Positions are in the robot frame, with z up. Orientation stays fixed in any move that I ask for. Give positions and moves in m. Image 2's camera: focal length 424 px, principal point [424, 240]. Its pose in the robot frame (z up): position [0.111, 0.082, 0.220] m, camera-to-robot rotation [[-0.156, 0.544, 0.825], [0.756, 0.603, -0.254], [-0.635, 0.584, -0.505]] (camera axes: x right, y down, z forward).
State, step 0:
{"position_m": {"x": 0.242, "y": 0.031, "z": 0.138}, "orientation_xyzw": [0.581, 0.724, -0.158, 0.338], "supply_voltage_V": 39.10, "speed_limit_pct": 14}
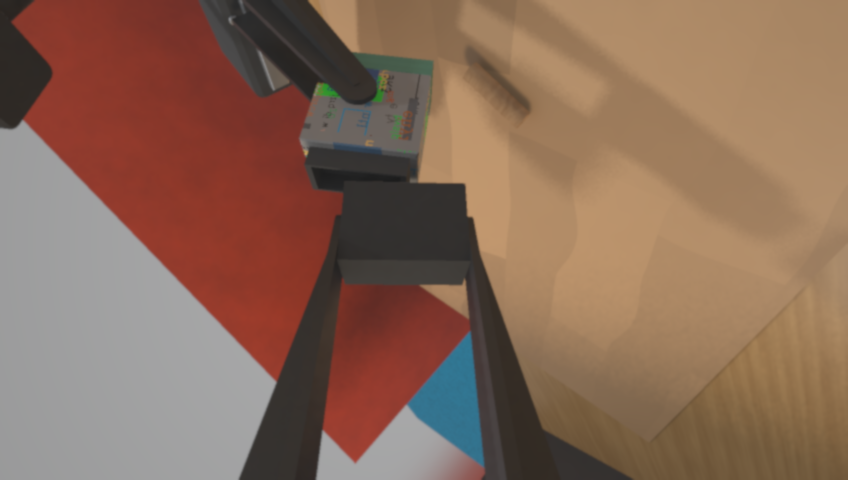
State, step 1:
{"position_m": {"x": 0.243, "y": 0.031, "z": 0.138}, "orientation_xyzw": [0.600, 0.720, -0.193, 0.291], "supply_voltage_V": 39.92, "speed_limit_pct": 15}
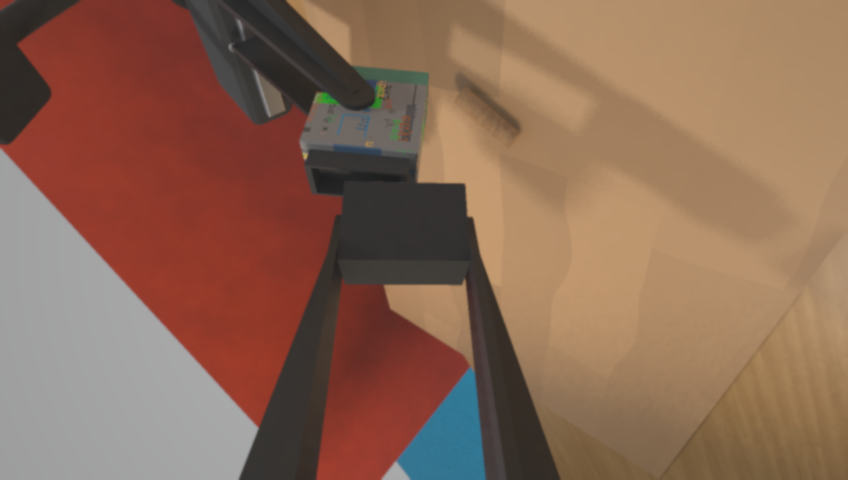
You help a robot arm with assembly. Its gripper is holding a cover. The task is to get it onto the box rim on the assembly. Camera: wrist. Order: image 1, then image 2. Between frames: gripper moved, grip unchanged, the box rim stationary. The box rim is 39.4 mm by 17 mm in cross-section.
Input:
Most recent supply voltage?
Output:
39.92 V
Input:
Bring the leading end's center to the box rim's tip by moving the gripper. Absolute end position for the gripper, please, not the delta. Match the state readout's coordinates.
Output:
{"x": 0.244, "y": 0.013, "z": 0.146}
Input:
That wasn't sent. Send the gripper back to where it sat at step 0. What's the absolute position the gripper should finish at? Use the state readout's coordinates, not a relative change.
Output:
{"x": 0.242, "y": 0.031, "z": 0.138}
